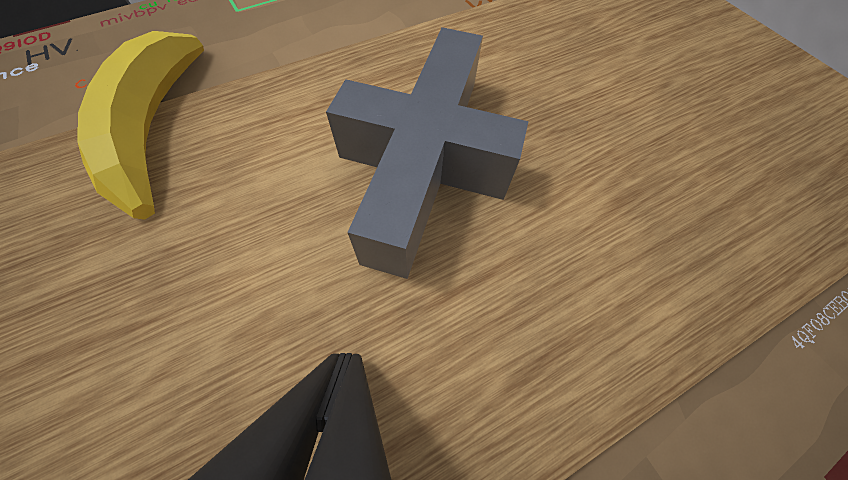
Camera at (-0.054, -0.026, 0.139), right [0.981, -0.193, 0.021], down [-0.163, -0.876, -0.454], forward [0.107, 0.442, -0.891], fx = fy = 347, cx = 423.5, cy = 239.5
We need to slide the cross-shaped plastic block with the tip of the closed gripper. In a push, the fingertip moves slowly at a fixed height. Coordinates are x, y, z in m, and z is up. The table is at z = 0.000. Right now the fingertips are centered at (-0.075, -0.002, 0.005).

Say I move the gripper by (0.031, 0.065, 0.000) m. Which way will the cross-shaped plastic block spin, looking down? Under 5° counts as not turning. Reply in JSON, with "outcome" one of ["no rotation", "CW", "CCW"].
{"outcome": "no rotation"}

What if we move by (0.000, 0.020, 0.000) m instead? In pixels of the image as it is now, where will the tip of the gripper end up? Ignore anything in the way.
(341, 306)

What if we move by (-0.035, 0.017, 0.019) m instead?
(225, 316)
